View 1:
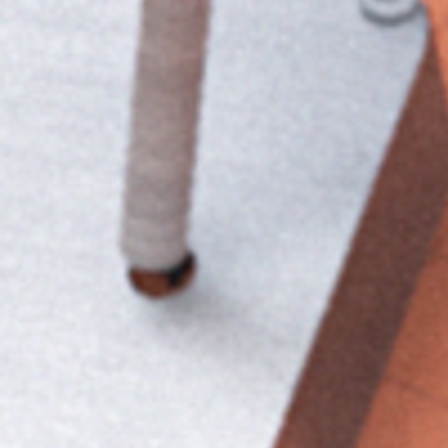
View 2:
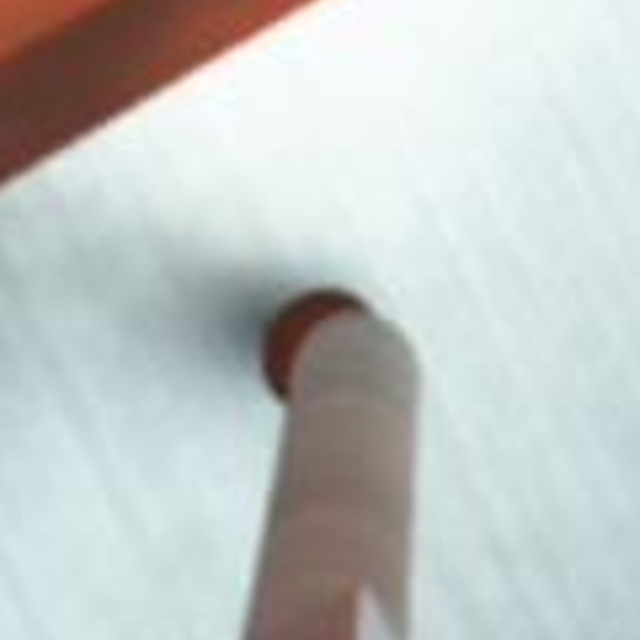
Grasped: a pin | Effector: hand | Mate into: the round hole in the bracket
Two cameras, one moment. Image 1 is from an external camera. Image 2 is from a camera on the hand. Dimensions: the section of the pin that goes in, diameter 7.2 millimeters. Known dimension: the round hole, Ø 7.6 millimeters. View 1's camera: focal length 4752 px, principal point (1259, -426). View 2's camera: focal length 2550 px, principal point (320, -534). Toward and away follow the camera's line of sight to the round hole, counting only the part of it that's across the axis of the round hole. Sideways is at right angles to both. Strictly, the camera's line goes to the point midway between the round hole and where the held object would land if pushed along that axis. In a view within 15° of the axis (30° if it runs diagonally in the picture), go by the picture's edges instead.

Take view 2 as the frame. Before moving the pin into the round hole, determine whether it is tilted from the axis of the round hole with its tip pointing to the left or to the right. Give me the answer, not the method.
Right

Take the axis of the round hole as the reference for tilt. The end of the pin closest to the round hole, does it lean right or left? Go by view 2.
It leans right.

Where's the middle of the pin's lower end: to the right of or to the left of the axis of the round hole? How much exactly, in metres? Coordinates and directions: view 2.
0.0005 m right

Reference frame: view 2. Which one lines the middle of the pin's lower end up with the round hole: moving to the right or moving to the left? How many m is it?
0.0005 m left

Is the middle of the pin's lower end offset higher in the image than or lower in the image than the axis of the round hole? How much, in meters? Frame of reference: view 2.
0.0004 m higher

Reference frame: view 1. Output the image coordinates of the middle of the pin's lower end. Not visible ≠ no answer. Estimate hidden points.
(152, 245)

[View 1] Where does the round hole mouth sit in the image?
(162, 269)

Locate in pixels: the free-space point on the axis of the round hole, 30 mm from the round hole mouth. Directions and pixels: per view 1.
(112, 105)

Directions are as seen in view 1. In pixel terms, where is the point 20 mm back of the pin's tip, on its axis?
(166, 100)

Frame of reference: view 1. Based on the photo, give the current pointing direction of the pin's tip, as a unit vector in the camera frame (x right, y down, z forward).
[-0.20, 0.82, 0.54]

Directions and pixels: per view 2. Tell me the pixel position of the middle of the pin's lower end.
(356, 376)

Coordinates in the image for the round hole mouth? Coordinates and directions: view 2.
(323, 352)

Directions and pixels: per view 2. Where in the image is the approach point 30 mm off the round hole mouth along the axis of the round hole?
(494, 554)

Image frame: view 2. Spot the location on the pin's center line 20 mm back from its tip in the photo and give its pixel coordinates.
(340, 516)

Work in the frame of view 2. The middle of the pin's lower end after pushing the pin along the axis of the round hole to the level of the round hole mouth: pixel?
(330, 345)

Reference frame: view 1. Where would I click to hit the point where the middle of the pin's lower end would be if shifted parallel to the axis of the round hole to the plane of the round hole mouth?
(161, 273)
